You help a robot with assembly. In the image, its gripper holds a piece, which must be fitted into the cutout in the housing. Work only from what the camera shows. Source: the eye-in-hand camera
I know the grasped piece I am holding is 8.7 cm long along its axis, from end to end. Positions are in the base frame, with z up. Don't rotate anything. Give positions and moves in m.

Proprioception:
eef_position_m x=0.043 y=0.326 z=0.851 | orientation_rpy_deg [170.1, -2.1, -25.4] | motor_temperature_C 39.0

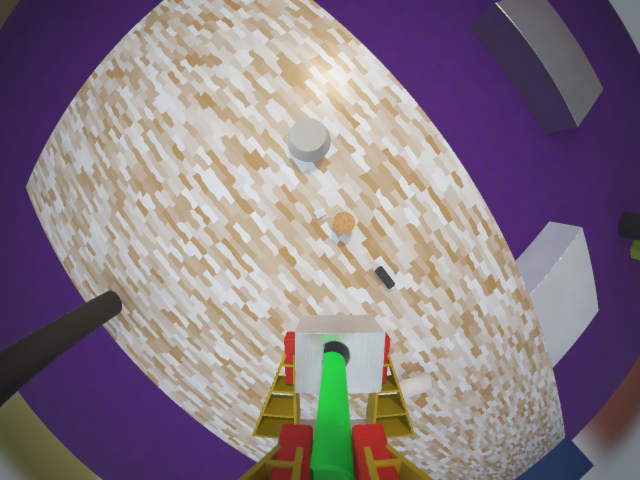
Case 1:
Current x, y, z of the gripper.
x=0.043 y=0.326 z=0.851
